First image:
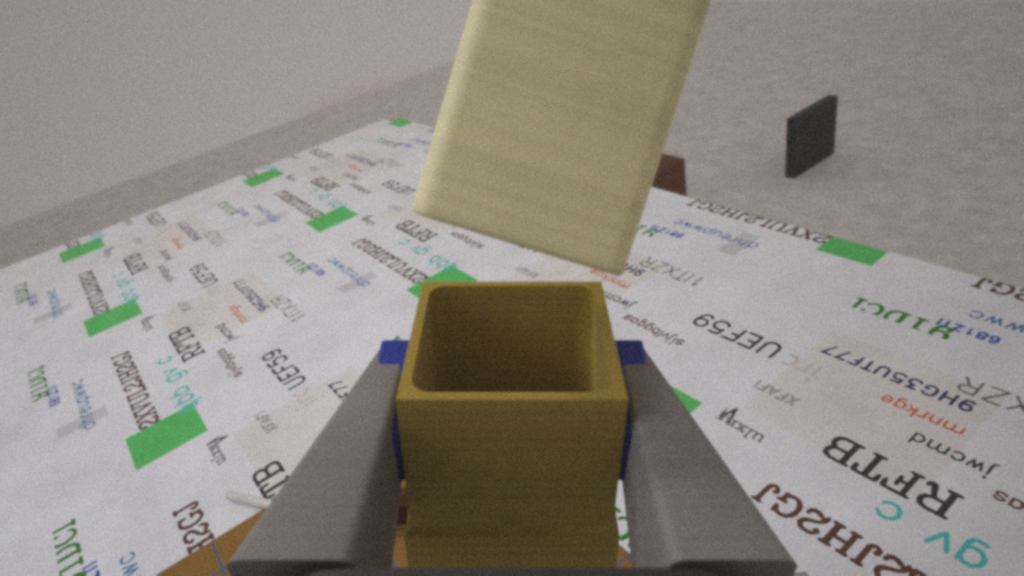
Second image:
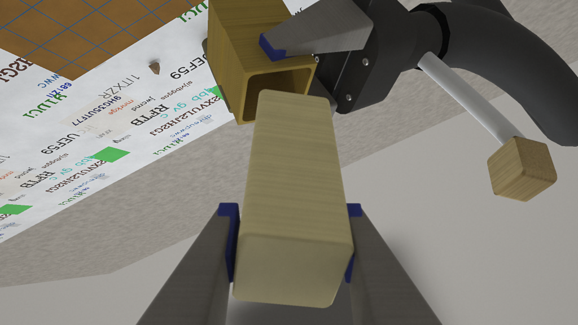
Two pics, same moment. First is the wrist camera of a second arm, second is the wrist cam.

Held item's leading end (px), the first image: [512, 242]
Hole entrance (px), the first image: [511, 332]
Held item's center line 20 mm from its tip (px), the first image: [540, 151]
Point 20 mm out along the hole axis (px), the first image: [511, 256]
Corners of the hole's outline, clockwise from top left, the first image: [430, 285], [593, 285], [615, 392], [408, 392]
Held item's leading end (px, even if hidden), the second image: [289, 123]
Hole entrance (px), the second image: [276, 95]
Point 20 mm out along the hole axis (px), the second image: [287, 119]
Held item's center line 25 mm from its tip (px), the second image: [289, 146]
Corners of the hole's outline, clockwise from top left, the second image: [248, 75], [313, 66], [298, 112], [241, 122]
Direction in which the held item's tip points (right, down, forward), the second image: [0.00, -0.61, 0.79]
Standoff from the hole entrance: 23.3 mm
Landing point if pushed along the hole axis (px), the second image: [276, 95]
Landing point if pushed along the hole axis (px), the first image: [512, 332]

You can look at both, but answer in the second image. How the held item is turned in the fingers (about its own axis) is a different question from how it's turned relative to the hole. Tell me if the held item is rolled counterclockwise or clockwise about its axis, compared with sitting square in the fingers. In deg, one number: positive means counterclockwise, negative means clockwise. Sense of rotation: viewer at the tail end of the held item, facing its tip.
-9

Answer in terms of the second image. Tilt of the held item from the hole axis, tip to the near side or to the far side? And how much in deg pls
Far side, 28°

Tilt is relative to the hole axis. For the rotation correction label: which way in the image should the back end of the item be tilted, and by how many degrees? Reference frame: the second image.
Right, 14°

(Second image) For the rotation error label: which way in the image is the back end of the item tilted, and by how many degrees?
Left, 14°
